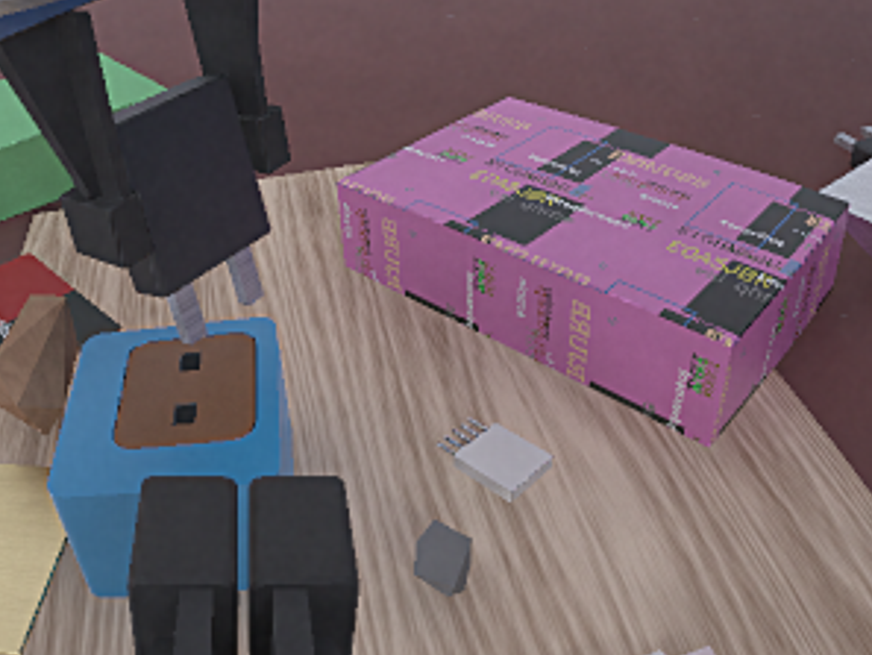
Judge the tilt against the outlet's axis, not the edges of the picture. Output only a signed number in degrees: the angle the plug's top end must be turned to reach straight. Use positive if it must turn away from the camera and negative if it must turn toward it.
-10
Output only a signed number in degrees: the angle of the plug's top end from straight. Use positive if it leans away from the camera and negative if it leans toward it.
10
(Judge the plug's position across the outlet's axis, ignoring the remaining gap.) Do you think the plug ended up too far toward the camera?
No
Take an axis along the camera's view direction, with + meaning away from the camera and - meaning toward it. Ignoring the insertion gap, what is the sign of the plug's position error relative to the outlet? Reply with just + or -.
+
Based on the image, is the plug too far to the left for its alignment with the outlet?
No
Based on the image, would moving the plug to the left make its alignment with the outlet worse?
No
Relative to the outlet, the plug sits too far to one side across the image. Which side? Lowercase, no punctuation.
right
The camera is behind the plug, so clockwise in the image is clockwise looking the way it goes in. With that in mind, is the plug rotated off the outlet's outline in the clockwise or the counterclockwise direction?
It's rotated off in the clockwise direction.
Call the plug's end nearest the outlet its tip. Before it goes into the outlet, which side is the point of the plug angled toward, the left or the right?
It's angled toward the right.
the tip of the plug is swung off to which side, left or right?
right
